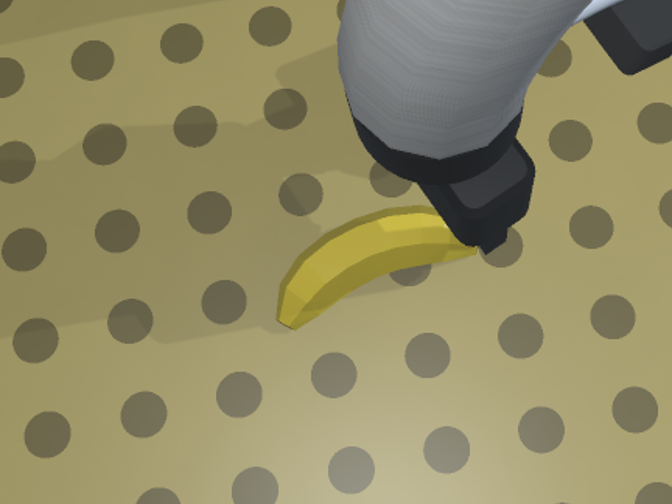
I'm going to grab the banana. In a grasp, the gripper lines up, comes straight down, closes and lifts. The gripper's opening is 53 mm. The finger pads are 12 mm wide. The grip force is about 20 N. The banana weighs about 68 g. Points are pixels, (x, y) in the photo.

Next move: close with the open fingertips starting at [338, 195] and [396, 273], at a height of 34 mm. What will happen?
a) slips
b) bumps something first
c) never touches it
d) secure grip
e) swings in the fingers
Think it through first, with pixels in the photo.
Way in: clear.
Between the pads: nothing. They close 3 mm short of it.
Answer: c
